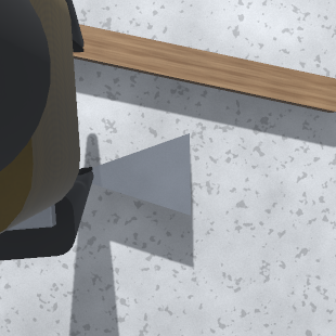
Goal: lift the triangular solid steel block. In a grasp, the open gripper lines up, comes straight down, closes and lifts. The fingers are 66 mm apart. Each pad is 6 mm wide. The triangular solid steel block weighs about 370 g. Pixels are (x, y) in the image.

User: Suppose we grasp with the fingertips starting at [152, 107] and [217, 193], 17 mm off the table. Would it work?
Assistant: No
